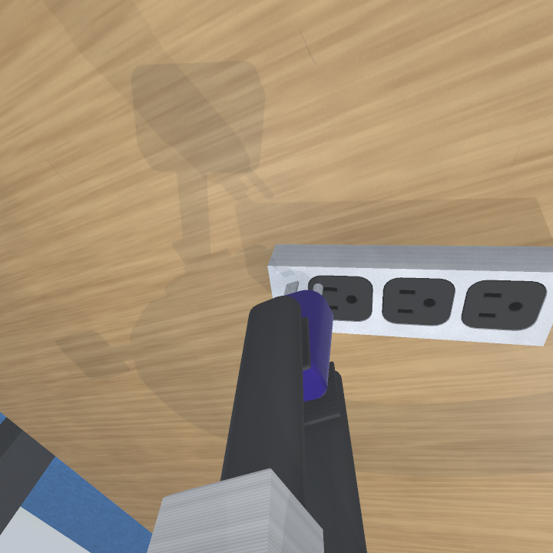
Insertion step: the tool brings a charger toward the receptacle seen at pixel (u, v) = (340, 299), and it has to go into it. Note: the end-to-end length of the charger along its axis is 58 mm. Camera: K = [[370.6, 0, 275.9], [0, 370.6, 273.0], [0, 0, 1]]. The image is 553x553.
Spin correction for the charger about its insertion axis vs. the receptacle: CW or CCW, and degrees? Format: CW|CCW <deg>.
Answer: CW 21

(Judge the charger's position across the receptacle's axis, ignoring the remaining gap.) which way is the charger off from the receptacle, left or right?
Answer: left

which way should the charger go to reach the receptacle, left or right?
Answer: right

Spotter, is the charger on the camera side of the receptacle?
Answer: Yes

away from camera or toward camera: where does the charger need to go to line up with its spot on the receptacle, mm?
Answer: away from camera, 9.4 mm

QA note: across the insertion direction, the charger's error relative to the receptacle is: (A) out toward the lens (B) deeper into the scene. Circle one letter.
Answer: A
